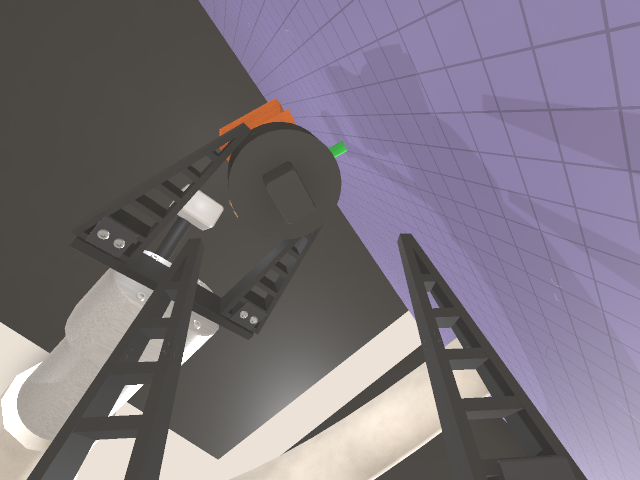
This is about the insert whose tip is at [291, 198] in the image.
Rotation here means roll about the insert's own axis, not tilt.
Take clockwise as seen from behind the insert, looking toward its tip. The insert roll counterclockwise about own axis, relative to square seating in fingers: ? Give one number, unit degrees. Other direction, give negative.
18
